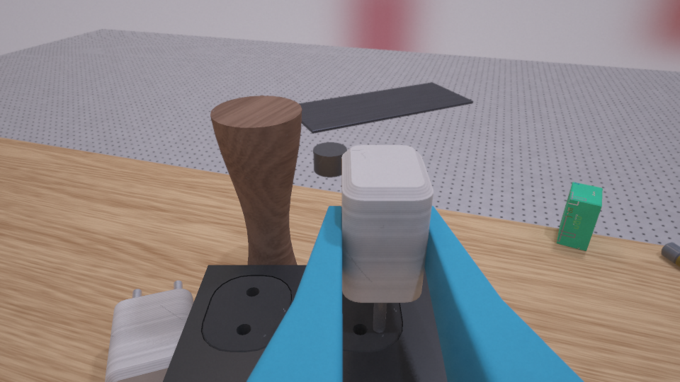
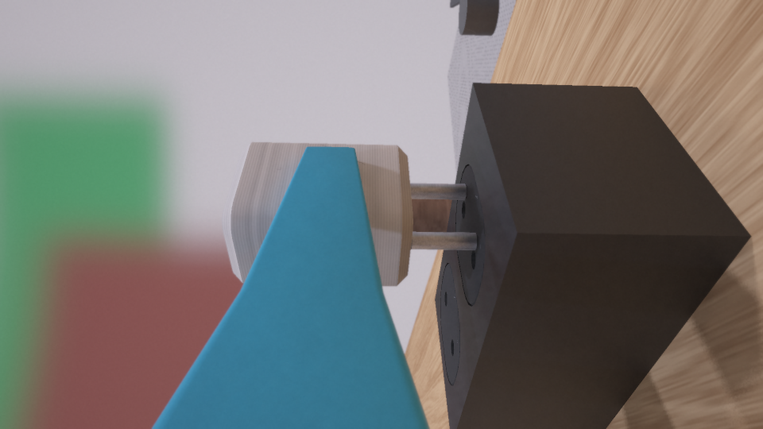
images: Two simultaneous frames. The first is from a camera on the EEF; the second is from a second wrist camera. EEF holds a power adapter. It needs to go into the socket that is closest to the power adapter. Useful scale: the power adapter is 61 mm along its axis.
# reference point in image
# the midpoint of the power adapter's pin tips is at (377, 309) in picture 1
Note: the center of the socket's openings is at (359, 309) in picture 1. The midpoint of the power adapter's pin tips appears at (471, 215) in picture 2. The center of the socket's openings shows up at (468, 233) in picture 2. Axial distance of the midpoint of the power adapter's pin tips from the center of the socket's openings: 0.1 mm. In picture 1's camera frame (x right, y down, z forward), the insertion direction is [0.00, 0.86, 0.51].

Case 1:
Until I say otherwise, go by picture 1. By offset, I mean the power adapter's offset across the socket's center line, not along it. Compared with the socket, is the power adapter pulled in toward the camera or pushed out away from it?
Pushed out

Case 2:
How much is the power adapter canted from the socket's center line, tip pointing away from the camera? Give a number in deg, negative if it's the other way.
0

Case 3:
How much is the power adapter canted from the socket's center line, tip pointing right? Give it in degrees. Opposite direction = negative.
0

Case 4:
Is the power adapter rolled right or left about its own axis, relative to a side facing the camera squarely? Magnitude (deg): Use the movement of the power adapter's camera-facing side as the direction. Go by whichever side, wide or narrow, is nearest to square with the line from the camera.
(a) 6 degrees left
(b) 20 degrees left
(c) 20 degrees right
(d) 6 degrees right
d
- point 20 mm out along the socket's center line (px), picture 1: (360, 268)
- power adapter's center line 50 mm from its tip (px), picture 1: (383, 194)
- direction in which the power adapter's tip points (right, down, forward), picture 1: [0.00, 0.86, 0.51]
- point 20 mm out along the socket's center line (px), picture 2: (394, 232)
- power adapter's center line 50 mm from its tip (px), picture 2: (280, 212)
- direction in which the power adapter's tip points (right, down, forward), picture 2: [1.00, 0.02, 0.04]
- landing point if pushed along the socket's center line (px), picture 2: (472, 215)
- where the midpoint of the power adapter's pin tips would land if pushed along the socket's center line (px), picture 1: (377, 309)
